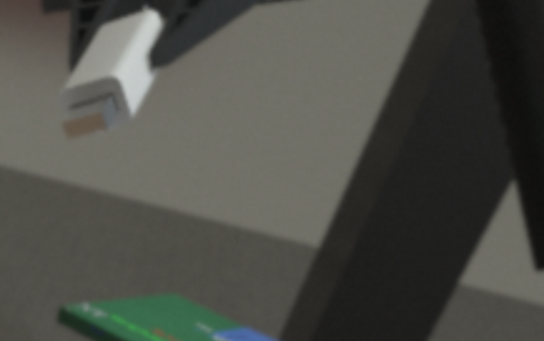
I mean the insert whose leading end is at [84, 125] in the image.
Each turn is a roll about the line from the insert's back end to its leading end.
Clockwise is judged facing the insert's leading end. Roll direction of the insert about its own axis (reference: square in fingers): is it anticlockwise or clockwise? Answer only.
Anticlockwise

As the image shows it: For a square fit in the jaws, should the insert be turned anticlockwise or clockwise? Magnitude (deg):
Clockwise, 10°
